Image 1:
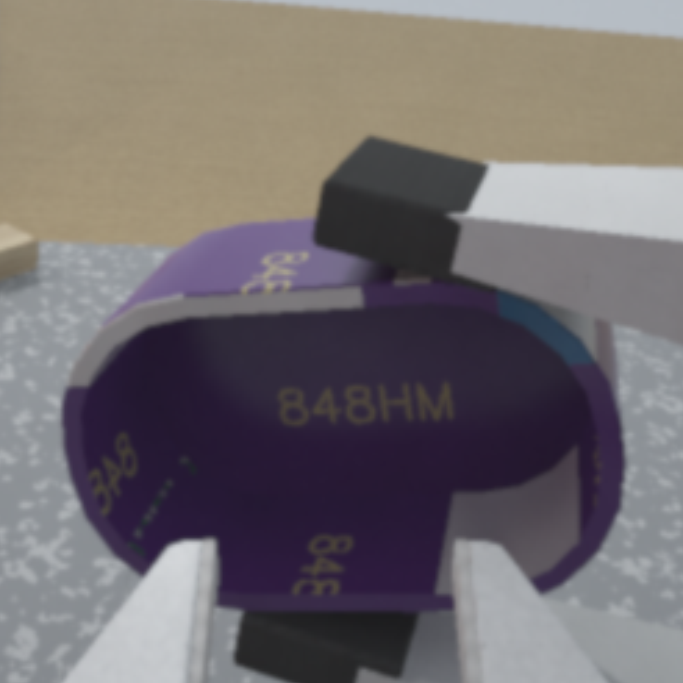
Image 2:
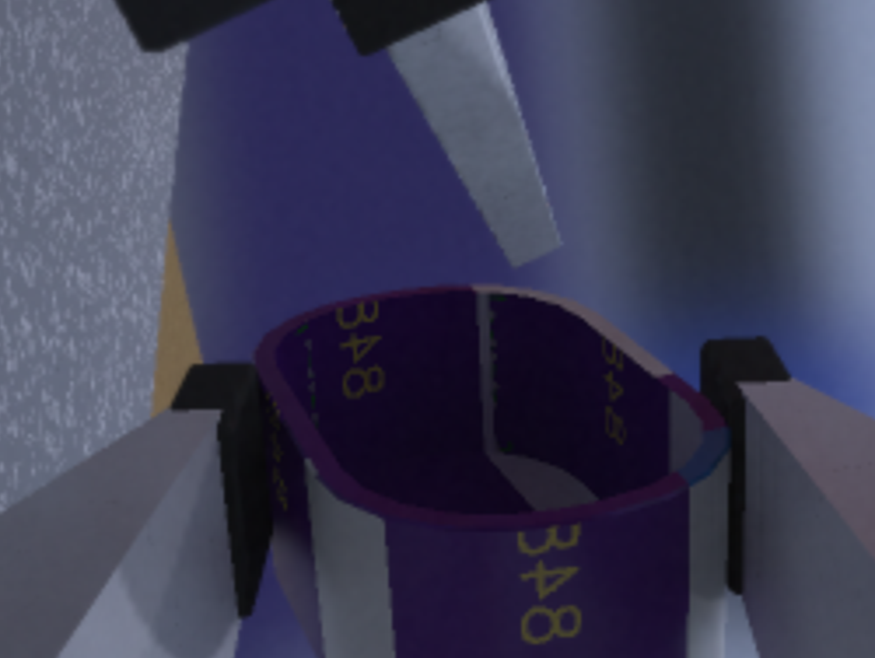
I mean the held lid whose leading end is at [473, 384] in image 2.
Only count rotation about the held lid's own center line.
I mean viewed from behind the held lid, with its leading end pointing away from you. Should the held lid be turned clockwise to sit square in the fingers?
no

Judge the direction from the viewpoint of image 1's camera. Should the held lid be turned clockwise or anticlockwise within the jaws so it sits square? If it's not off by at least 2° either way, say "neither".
clockwise

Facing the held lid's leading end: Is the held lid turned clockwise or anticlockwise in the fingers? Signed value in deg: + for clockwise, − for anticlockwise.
-19
